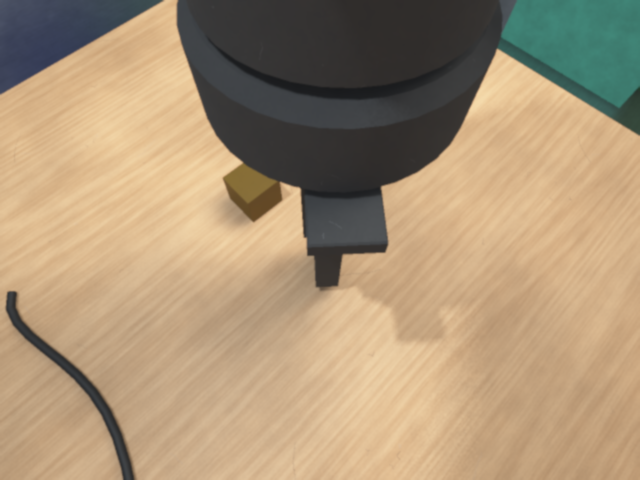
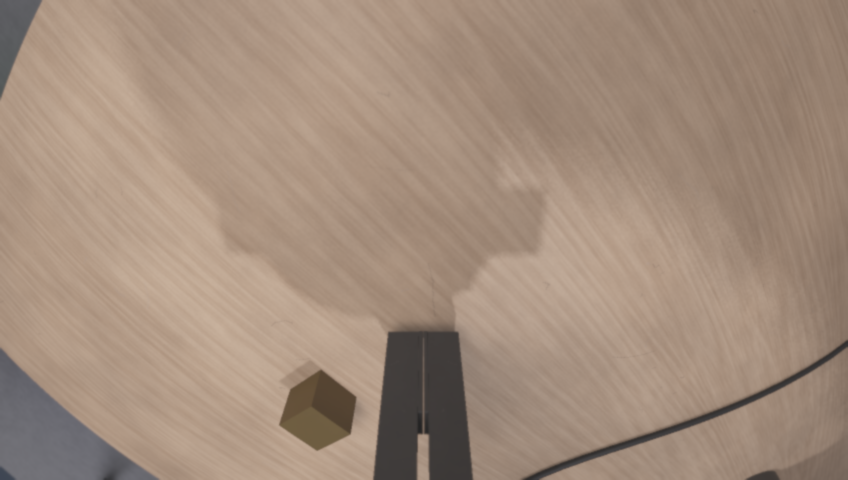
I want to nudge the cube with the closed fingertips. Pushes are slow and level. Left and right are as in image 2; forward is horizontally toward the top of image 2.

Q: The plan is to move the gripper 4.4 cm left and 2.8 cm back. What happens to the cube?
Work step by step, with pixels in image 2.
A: The push goes from [423, 342] to [321, 389].
In image 2, it goes mostly left.
The center of mass is at [318, 411]. Projected to the push's height, it's at [320, 405].
The push's line passes above the center of mass.
Pushing left, above the center of mass, turns it counterclockwise.
Answer: It slides, and turns counterclockwise by about 45° (seen from above).

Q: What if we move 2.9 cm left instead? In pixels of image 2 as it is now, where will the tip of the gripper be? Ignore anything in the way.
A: [348, 341]
